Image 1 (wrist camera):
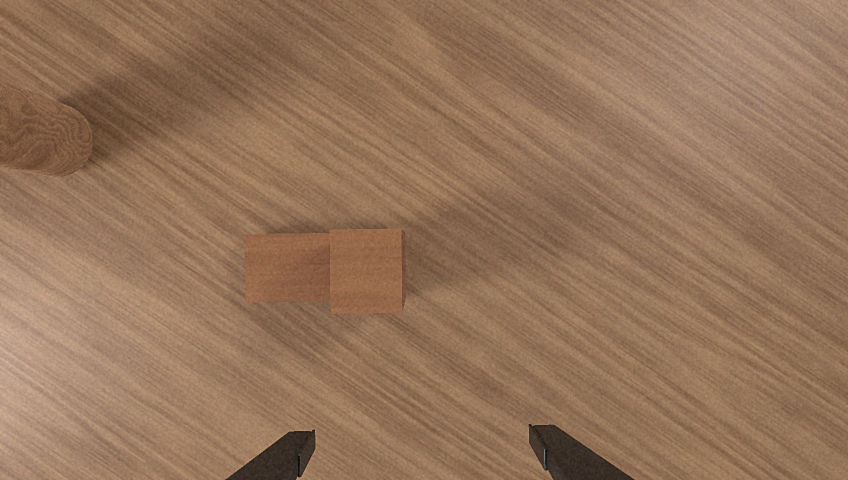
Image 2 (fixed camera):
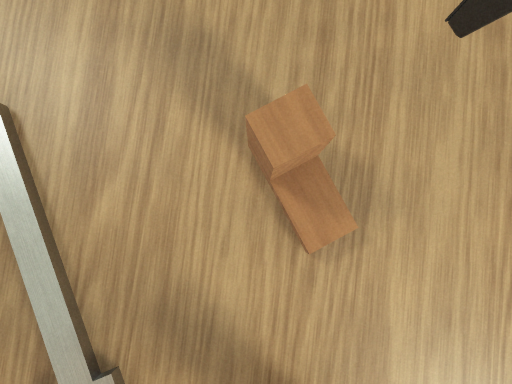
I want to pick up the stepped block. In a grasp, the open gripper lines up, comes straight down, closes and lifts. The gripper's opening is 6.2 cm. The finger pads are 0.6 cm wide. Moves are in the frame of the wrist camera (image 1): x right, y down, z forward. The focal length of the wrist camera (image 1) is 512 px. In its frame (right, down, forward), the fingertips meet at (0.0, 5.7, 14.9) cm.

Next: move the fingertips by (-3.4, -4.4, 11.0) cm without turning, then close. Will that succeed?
Yes.
